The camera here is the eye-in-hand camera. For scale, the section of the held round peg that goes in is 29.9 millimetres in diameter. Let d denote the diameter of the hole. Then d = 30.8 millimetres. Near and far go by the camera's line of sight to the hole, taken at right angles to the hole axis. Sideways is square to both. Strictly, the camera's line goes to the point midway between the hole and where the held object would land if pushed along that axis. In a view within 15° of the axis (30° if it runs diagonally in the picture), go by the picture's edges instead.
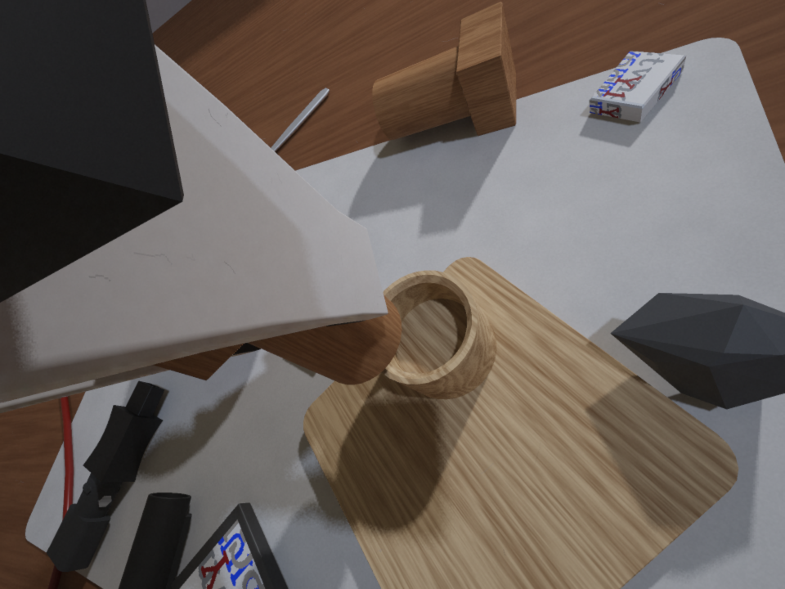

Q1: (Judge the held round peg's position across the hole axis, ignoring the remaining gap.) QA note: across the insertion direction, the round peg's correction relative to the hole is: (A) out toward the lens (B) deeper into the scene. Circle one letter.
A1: A

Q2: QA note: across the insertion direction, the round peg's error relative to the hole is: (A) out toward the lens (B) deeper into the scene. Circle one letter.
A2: B

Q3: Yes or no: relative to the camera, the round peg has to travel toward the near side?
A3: Yes

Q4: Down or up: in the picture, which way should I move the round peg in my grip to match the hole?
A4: up

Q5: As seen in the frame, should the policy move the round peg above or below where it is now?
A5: Above

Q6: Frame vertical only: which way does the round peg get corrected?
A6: Toward the top
